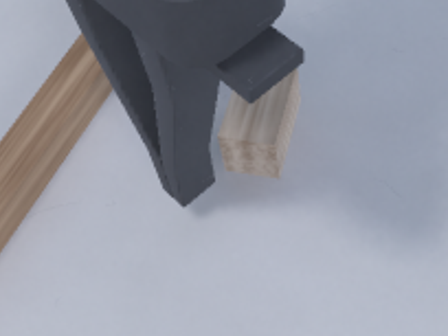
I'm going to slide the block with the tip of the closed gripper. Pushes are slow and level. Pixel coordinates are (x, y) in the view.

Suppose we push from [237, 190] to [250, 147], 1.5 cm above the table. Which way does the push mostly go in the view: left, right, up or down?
up

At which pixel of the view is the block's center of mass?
[261, 117]

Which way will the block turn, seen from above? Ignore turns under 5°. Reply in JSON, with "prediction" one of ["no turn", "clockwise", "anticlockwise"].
{"prediction": "no turn"}
